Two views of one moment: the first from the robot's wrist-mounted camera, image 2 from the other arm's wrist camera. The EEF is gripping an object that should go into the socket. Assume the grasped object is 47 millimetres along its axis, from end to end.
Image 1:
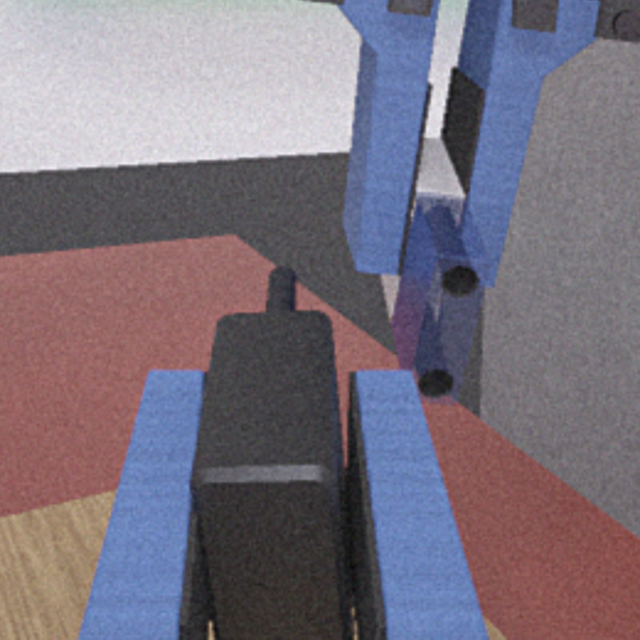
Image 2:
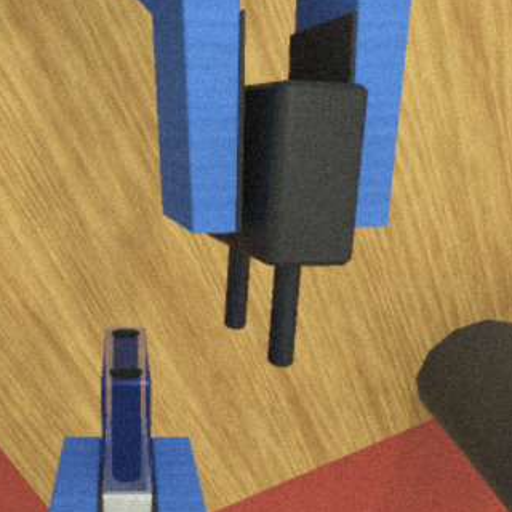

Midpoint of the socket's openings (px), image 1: [447, 334]
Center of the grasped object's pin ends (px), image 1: [288, 329]
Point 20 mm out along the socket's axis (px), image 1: [474, 428]
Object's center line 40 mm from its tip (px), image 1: [278, 547]
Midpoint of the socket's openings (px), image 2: [125, 350]
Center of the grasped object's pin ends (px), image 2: [255, 343]
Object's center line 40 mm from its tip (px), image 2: [271, 128]
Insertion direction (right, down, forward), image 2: [0.01, 0.99, 0.16]
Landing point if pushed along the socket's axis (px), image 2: [255, 345]
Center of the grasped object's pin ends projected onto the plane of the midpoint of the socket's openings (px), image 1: [288, 328]
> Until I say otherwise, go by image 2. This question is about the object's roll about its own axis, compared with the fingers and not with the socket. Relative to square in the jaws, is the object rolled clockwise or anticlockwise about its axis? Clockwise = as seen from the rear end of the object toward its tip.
Anticlockwise
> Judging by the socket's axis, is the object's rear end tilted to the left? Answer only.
No
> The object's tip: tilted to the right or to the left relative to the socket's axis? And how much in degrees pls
Left, 3°
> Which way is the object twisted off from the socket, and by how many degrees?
Counterclockwise, 13°
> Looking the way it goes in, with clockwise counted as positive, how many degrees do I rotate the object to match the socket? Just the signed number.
+13
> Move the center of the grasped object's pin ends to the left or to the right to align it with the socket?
Left
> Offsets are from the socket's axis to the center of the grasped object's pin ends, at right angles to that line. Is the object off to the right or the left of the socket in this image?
The right
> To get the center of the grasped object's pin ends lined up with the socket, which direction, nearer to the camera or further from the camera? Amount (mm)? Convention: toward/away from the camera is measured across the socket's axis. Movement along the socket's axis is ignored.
Nearer, 5.3 mm
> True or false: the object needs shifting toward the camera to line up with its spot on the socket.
True
